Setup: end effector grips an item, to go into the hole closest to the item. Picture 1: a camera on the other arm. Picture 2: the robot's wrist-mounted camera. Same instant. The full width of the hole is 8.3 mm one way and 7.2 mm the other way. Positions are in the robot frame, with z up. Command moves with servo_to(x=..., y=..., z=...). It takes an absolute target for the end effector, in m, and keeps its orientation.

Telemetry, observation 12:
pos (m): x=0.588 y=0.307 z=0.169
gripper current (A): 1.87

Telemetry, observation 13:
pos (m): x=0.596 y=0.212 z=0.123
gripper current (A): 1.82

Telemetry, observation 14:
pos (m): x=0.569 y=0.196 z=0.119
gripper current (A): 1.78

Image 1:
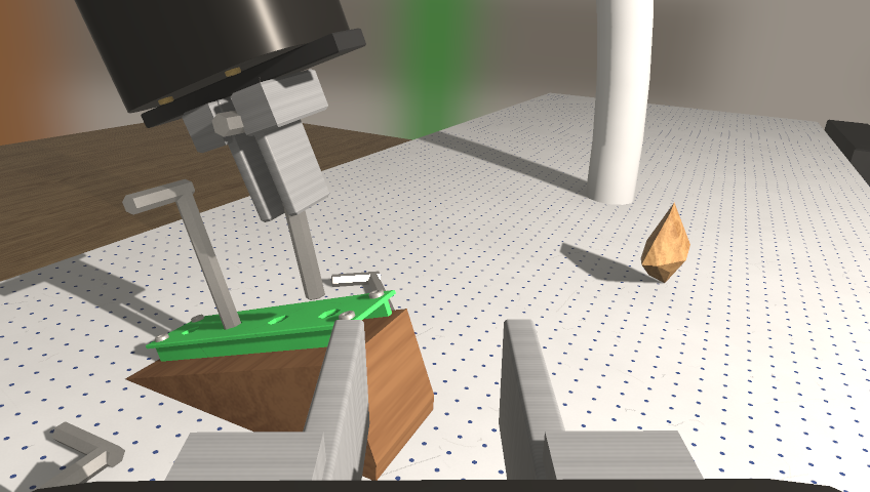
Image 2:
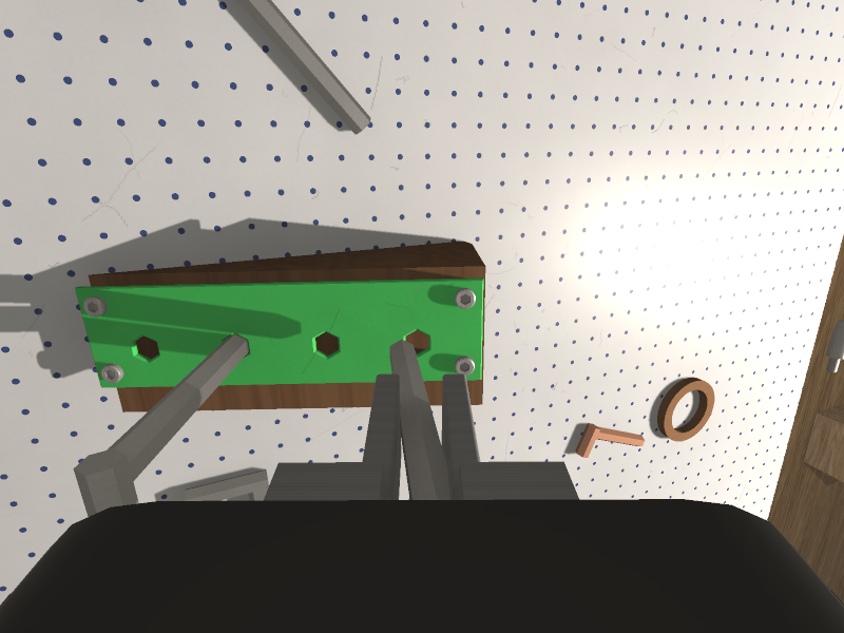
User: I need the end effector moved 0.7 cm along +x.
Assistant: servo_to(x=0.576, y=0.196, z=0.119)
